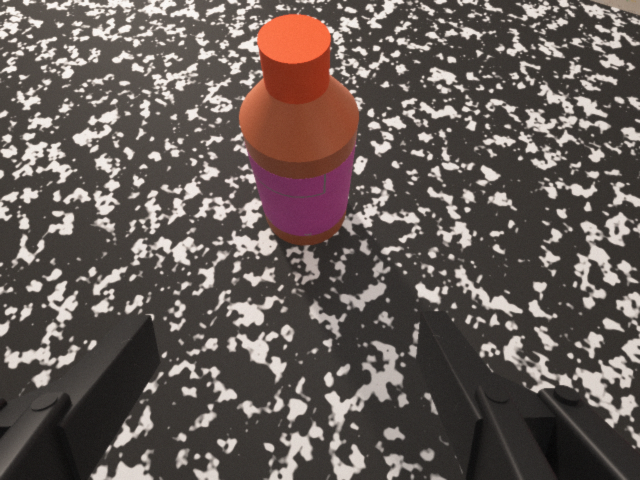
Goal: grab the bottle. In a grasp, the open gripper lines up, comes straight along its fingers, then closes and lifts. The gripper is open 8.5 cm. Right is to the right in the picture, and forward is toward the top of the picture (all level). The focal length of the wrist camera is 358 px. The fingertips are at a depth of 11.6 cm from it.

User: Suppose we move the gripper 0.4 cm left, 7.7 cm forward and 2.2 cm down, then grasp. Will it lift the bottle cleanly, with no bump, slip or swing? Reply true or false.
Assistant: false
